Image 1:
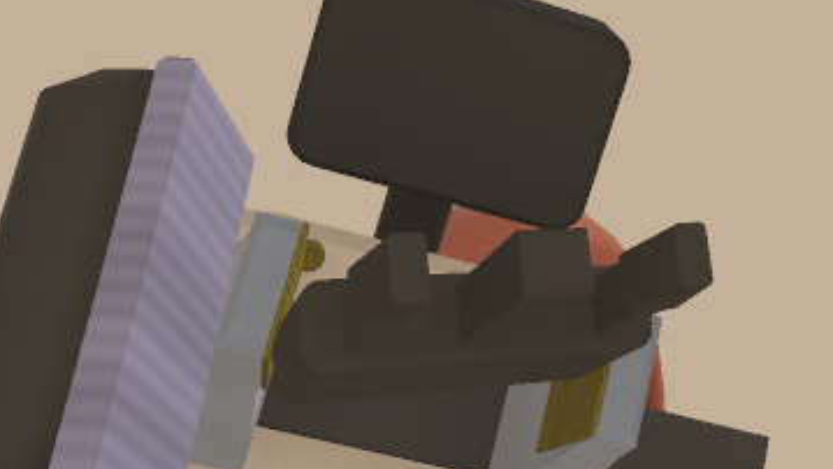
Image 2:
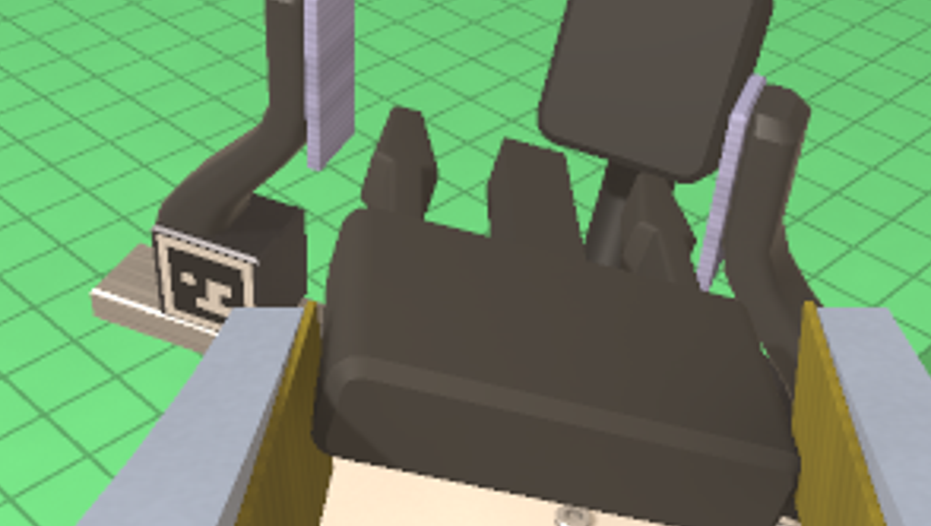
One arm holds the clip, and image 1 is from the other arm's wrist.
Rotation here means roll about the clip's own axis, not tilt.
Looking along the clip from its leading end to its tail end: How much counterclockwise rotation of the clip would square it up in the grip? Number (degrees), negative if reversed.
-19
